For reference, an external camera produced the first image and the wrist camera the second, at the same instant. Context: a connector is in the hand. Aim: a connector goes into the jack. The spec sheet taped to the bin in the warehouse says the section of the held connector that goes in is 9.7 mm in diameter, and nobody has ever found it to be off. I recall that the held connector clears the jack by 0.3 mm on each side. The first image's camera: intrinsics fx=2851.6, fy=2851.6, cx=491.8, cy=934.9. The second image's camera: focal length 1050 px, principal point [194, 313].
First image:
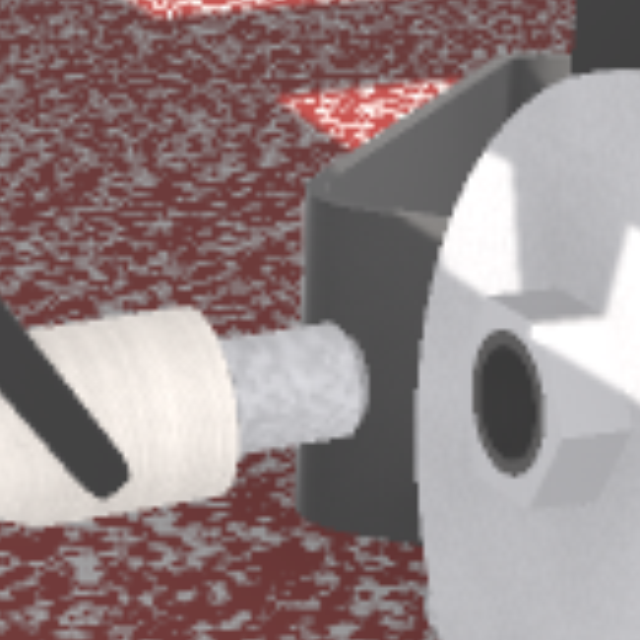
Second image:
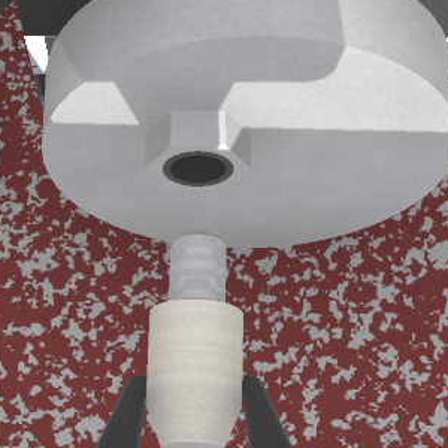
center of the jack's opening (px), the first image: [507, 403]
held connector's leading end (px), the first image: [352, 377]
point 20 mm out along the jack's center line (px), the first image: [305, 427]
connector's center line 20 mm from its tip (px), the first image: [134, 413]
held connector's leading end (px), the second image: [198, 237]
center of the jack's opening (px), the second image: [198, 169]
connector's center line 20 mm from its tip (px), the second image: [195, 348]
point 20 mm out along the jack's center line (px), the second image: [198, 269]
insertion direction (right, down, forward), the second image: [0.00, -0.93, 0.37]
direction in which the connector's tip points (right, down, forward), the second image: [0.03, -0.95, 0.31]
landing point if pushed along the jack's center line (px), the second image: [198, 158]
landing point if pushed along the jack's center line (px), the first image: [511, 359]
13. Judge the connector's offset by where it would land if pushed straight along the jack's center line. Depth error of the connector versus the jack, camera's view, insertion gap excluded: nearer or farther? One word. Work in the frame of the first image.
nearer
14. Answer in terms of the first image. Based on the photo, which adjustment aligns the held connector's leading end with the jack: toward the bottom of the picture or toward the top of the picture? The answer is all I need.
down
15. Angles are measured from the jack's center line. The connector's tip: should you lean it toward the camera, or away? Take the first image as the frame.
away
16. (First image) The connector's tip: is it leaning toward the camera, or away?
toward
